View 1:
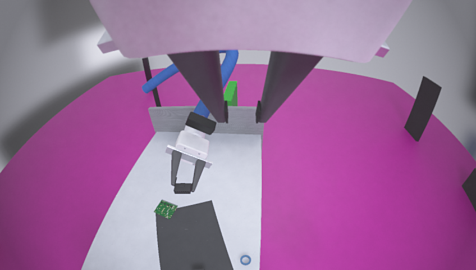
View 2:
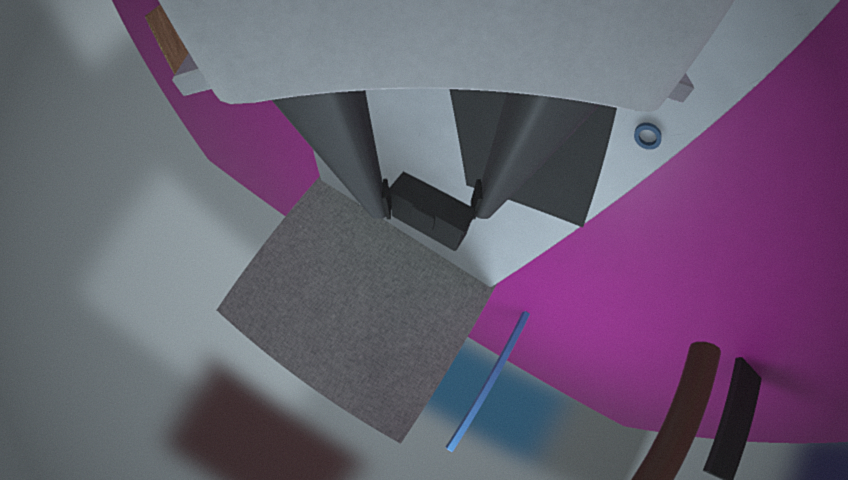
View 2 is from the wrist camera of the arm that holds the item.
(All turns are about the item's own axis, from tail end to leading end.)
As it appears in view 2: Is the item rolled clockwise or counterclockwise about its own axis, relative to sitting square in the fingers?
Clockwise
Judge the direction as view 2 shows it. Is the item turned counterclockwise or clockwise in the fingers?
Clockwise
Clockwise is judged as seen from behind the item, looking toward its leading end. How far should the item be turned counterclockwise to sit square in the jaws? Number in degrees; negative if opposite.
+31
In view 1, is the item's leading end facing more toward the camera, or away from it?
Toward
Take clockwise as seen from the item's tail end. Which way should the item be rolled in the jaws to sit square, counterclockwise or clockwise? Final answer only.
Counterclockwise
